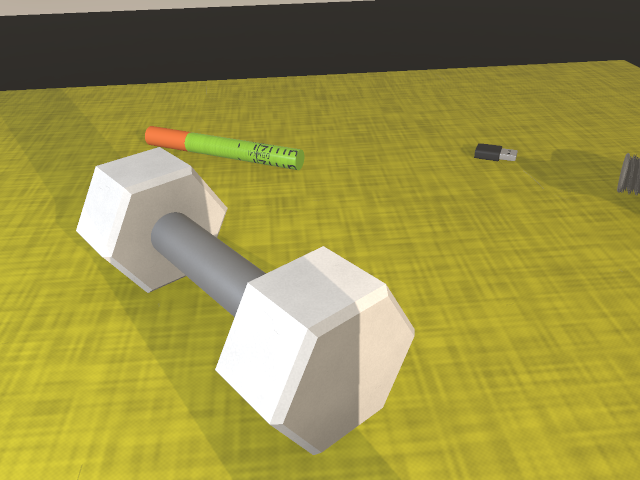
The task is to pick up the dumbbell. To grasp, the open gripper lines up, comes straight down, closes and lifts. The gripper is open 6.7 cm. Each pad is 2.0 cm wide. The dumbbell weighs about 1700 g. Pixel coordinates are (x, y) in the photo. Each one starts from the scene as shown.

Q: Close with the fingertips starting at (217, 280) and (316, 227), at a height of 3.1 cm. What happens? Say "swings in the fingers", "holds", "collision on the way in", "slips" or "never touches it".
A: collision on the way in

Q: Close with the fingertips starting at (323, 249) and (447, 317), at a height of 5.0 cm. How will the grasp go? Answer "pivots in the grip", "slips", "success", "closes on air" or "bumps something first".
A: slips
